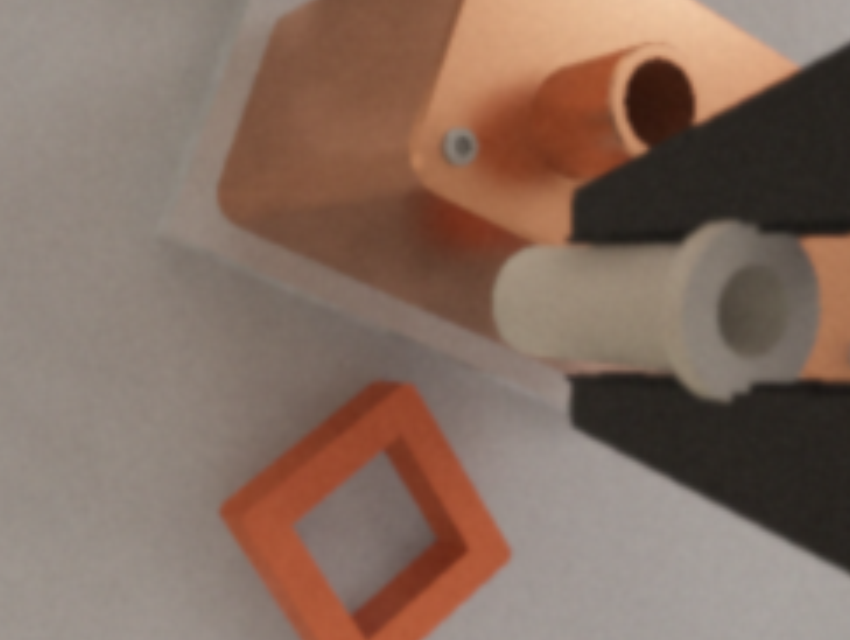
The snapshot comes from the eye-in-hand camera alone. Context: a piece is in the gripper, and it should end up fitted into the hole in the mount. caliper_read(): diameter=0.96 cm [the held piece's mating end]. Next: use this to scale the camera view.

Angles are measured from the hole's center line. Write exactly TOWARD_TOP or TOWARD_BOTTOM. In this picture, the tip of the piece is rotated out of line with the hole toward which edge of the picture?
TOWARD_TOP

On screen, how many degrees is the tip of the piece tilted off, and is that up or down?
2°, up

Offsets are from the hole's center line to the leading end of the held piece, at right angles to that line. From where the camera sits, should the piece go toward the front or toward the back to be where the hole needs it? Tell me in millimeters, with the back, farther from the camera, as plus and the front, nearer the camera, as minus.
+27.8 mm

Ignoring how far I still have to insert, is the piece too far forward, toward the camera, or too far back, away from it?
It's too far forward.

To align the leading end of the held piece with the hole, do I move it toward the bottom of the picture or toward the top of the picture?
up

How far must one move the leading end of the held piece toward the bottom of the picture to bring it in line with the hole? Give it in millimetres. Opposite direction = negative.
-17.2
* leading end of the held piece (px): [537, 301]
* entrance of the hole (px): [660, 104]
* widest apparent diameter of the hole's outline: 94 px
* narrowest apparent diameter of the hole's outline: 72 px
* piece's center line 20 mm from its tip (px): [721, 310]
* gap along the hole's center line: 11.7 mm
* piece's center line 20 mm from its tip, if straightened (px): [721, 298]
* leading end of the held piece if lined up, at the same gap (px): [753, 83]
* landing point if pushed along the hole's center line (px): [458, 302]
